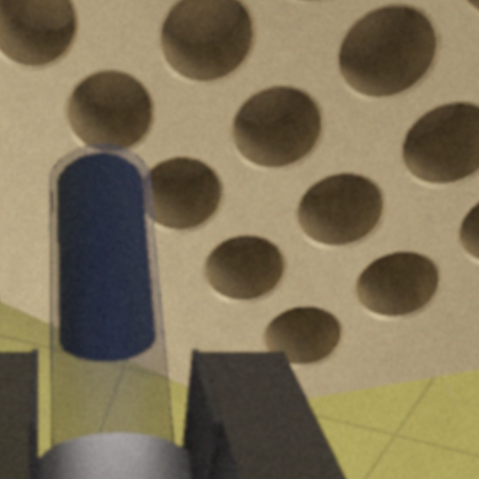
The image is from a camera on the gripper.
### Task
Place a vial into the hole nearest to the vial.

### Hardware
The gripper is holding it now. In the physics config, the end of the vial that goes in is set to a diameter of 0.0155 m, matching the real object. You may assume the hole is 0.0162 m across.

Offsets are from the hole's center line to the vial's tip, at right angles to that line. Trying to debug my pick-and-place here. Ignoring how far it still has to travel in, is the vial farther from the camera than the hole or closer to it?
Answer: Closer

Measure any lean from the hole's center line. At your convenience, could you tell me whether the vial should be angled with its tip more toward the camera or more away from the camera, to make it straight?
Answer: Away

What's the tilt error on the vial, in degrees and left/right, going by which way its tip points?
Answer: 8° left

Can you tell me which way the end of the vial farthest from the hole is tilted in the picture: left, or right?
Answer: Right

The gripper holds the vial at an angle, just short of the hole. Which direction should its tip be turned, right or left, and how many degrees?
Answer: Right, 8 degrees
